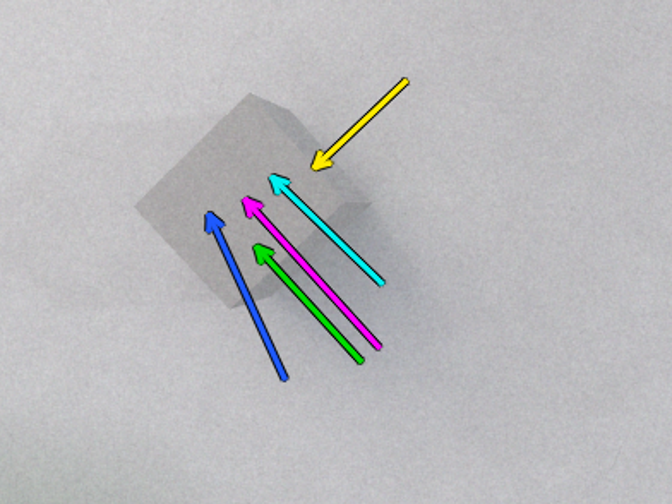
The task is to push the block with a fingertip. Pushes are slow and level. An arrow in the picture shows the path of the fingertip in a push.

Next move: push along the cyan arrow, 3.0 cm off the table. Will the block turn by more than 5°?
Yes
